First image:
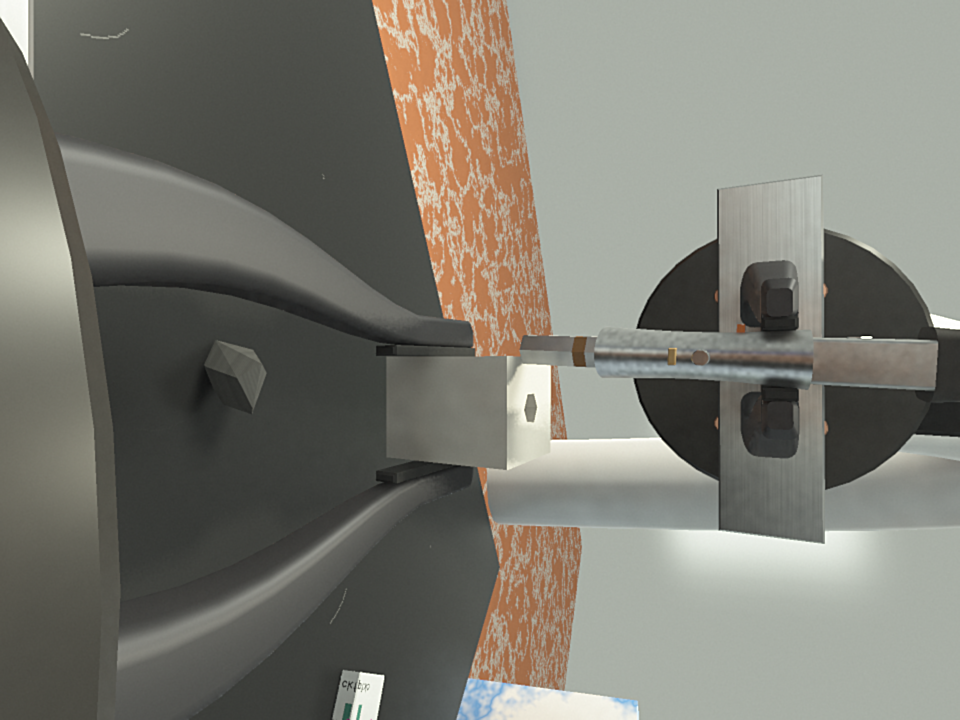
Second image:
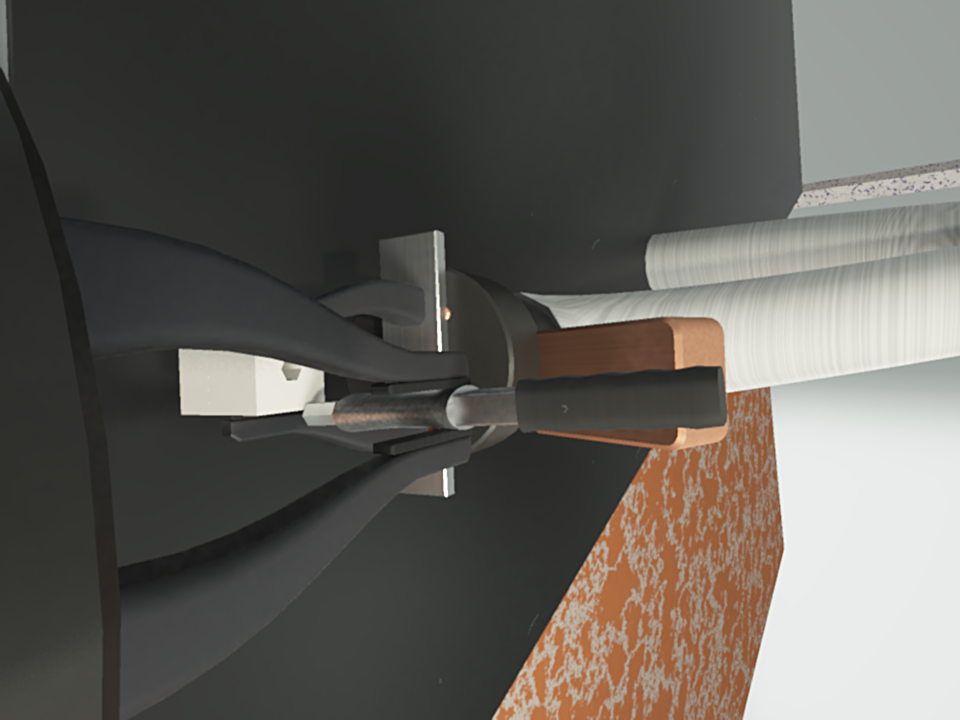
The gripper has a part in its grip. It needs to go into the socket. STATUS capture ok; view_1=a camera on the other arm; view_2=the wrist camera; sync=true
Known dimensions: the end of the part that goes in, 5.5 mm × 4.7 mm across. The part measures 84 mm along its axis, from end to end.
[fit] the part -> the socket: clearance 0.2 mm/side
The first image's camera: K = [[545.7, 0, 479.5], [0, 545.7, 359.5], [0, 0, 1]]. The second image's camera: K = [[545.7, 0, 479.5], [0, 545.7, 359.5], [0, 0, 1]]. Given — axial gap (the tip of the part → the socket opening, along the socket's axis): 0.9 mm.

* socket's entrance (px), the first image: x=530, y=408
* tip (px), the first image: x=525, y=349
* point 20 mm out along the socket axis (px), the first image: x=649, y=414
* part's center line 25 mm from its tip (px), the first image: x=685, y=355
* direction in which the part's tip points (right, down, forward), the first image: [-0.89, -0.04, 0.45]
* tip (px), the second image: x=311, y=414
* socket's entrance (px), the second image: x=291, y=368
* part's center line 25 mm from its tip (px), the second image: x=401, y=410
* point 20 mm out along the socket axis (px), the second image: x=364, y=365
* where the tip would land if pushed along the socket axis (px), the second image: x=308, y=414
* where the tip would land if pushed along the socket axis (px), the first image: x=520, y=349

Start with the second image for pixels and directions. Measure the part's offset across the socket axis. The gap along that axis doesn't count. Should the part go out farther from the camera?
No

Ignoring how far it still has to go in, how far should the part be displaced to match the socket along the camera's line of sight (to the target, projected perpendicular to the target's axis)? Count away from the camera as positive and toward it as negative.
-4.9 mm

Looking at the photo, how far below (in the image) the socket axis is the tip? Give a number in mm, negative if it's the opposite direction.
9.9

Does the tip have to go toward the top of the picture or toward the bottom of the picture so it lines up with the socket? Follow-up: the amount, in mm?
9.9 mm up

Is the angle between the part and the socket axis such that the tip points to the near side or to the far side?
far side

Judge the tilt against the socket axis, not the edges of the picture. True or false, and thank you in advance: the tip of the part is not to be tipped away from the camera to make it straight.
True

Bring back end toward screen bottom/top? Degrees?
Toward screen bottom, 2°

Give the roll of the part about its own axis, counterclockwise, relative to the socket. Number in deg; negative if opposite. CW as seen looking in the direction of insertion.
3
